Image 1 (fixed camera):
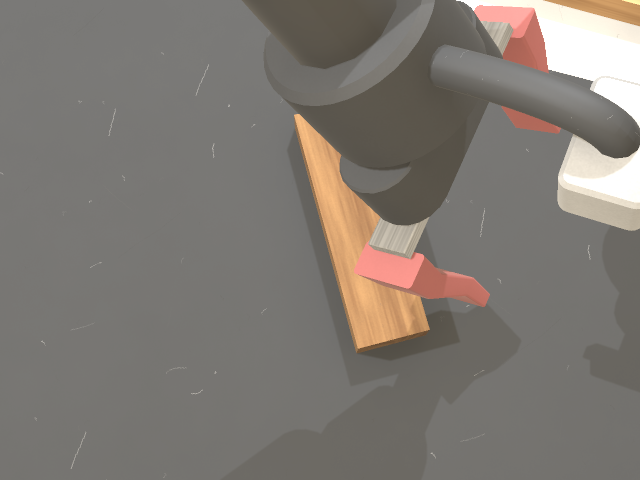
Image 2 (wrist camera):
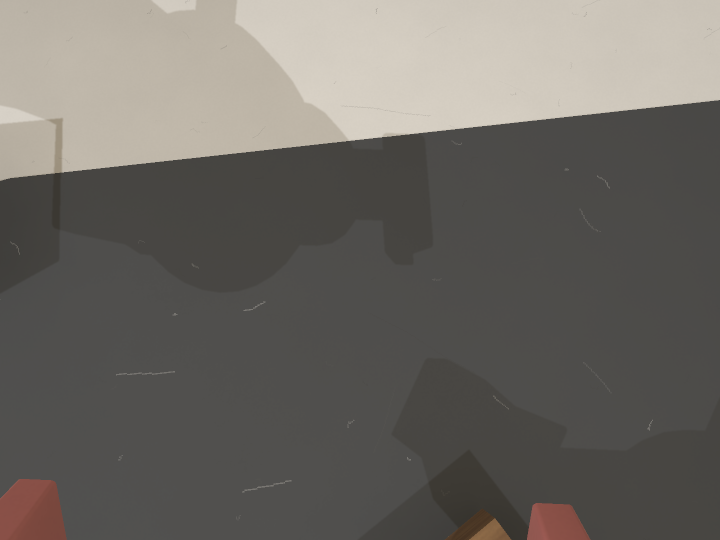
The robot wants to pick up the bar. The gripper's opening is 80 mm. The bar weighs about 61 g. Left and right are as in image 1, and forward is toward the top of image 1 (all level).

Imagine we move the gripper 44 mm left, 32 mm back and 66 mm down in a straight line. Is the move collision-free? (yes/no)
yes
